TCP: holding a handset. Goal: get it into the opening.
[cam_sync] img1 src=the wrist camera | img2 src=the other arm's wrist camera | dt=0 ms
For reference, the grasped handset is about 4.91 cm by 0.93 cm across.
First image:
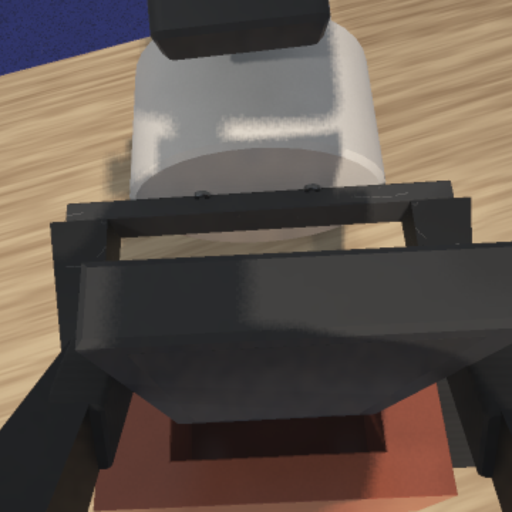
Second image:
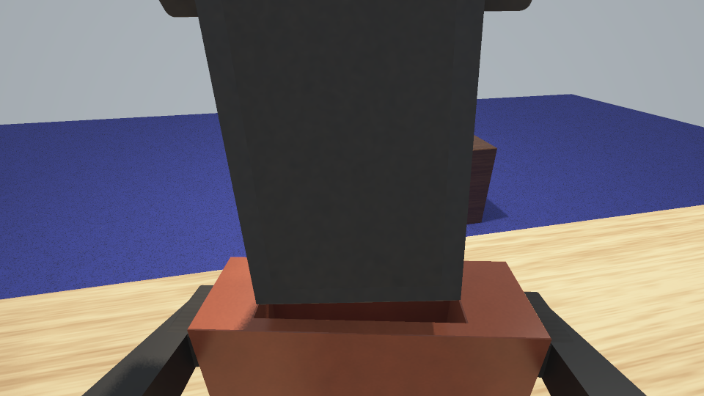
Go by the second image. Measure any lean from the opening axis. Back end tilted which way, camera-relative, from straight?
Away from the camera.
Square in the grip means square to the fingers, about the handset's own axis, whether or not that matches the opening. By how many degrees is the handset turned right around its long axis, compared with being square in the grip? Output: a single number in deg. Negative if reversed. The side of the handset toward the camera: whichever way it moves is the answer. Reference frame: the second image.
4
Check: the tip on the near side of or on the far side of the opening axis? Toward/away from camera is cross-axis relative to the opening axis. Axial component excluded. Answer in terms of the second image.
near side
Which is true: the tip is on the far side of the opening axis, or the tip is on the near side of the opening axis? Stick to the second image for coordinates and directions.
near side
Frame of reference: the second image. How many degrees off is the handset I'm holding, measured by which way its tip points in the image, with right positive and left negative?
3°
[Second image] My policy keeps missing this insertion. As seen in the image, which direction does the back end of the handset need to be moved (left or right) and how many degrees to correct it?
Right, 3 degrees
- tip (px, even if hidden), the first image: [275, 399]
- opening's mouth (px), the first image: [276, 424]
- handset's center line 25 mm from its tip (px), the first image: [279, 387]
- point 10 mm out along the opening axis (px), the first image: [275, 416]
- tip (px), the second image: [357, 292]
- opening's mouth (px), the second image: [359, 298]
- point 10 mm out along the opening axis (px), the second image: [359, 269]
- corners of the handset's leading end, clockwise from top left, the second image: [269, 285], [448, 281], [455, 300], [261, 304]
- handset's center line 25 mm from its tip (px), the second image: [351, 201]
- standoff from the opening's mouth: 7 mm
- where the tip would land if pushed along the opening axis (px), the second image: [357, 311]
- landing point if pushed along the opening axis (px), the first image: [276, 404]
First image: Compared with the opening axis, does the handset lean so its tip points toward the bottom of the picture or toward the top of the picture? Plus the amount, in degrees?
5° up
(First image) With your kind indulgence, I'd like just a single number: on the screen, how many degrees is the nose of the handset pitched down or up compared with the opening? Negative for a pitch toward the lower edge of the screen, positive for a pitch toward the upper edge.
+5°
